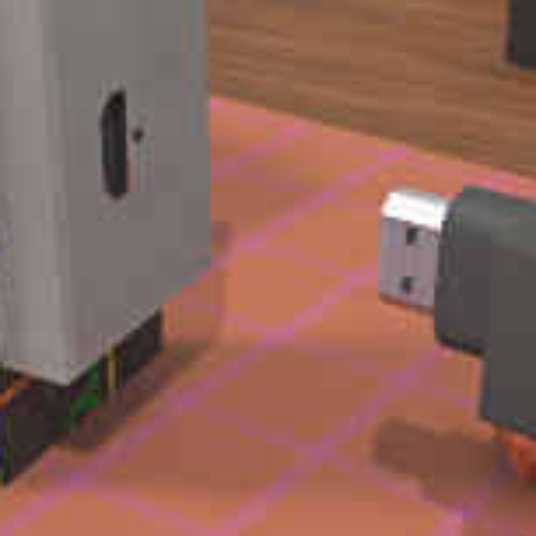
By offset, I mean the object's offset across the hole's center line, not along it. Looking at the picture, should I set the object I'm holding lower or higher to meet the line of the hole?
higher
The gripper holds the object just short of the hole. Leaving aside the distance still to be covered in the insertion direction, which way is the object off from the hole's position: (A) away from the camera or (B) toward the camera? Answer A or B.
B
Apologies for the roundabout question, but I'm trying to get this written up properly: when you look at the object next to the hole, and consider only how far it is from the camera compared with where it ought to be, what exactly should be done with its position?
Move it farther from the camera
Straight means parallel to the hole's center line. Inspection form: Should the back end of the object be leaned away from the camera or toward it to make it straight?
The back end should be leaned 6° away from the camera.
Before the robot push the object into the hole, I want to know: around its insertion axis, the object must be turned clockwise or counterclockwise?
Counterclockwise
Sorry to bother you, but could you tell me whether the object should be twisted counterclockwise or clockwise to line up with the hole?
Counterclockwise
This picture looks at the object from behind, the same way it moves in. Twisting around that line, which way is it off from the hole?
Clockwise.
